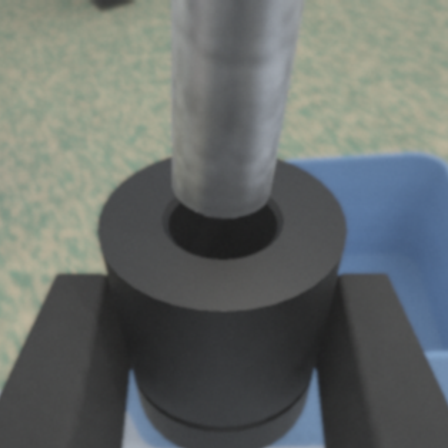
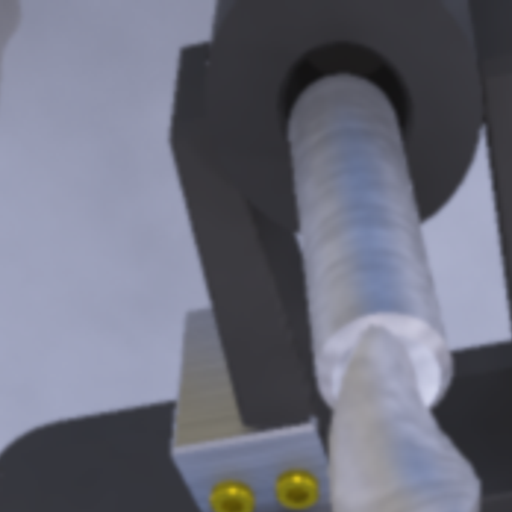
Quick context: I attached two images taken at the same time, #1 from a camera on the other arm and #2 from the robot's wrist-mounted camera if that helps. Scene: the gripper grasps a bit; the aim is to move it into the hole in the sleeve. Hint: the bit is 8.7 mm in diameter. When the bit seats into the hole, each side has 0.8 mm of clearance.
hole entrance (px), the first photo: [223, 218]
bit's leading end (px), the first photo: [220, 193]
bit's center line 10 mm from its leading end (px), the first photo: [230, 81]
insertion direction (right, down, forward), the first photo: [-0.02, 0.61, 0.79]
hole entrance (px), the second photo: [345, 115]
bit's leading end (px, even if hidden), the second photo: [342, 127]
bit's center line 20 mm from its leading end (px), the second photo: [366, 267]
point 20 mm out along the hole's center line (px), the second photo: [347, 251]
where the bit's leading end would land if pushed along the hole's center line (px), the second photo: [342, 112]
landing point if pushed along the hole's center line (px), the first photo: [220, 216]
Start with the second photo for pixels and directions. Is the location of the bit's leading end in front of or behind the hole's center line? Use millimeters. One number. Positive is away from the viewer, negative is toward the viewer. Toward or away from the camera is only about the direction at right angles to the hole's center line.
-0.3
